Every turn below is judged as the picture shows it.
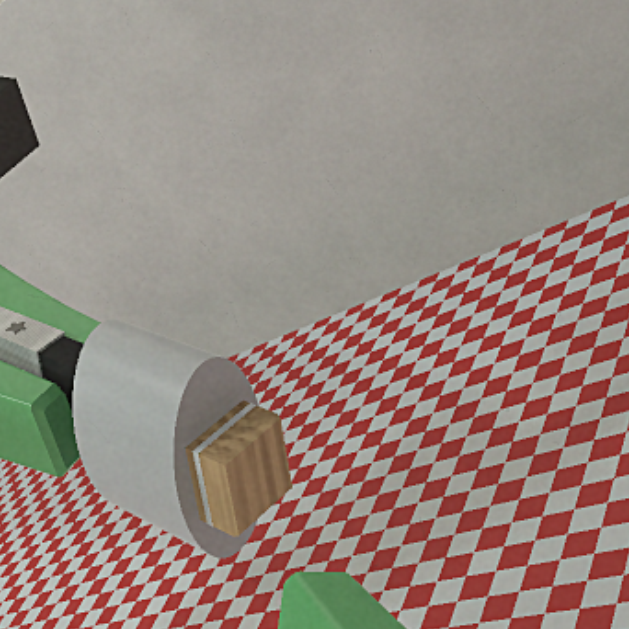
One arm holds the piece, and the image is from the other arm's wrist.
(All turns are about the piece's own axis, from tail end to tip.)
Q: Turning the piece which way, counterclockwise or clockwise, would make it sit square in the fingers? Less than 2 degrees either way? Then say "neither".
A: Counterclockwise
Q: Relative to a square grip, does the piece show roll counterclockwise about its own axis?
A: No
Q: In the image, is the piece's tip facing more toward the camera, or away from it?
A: Toward
